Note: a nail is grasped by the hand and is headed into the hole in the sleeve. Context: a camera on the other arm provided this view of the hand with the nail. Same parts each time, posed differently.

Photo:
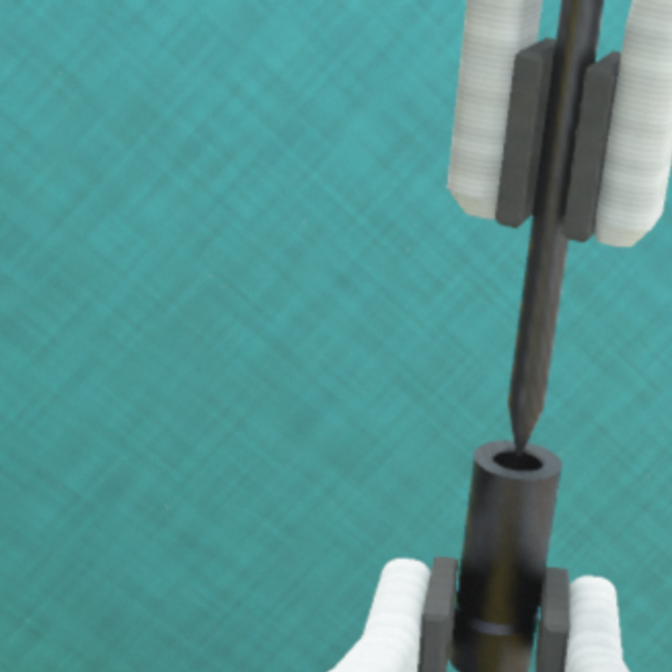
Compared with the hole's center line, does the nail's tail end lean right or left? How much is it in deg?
0°
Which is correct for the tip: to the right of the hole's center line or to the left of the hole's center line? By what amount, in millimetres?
0 mm
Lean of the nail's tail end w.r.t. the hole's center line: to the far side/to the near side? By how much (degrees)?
0°
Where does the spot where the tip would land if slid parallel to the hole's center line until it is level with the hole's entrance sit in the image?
(518, 459)
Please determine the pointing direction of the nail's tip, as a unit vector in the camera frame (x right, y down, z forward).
[-0.16, 0.88, 0.45]
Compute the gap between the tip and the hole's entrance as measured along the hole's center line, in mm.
0

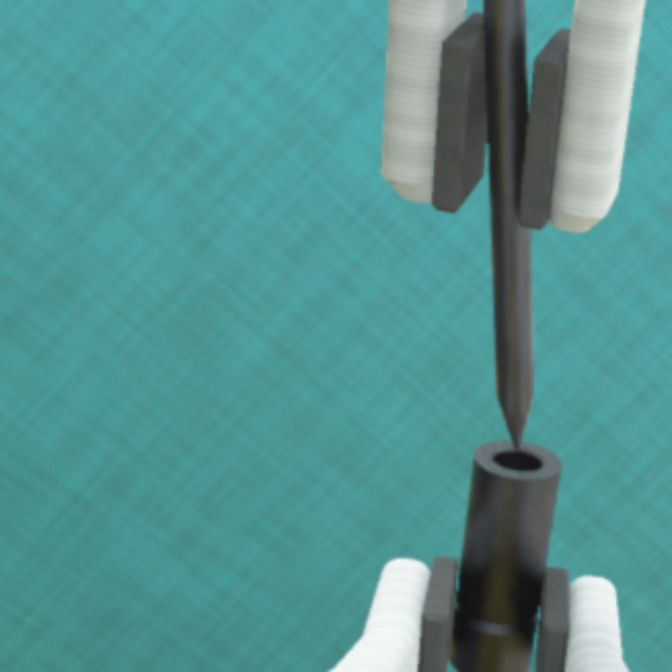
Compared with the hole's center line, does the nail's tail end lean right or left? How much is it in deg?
9° left
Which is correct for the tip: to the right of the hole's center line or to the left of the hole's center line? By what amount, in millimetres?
0 mm
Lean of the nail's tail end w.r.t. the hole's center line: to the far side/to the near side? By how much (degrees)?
2° to the far side
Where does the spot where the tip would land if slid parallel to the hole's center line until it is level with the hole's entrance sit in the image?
(514, 464)
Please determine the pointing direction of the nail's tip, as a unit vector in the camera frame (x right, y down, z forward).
[0.00, 0.90, 0.43]
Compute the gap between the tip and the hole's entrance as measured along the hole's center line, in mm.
2
